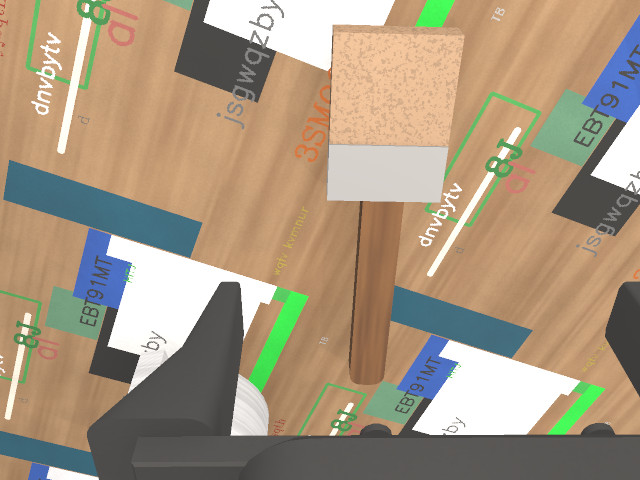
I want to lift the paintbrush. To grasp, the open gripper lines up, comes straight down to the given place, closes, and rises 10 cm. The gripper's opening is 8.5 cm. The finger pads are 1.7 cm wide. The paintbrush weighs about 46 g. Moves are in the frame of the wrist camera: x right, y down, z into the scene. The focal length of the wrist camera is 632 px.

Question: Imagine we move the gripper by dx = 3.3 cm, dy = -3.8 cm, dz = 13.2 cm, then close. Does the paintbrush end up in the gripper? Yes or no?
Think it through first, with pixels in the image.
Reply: Open fingertips: (356, 190) and (549, 190)
Their height above the table: 0.8 cm
Way in: a finger hits the paintbrush at (357, 182).
Answer: No
